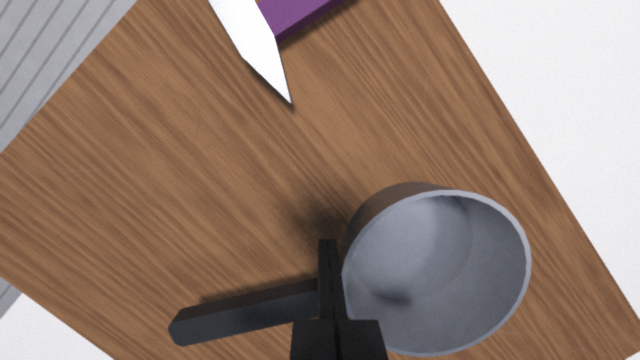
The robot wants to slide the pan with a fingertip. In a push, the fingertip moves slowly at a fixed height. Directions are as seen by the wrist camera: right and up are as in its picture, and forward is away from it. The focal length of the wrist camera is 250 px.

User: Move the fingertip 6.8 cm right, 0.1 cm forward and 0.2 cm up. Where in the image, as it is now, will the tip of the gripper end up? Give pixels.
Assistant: (425, 249)

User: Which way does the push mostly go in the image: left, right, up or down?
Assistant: right

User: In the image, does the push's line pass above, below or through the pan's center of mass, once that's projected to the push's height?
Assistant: Above it

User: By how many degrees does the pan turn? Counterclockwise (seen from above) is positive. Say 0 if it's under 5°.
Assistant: -17

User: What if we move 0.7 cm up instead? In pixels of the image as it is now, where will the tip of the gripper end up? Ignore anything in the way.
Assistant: (326, 243)
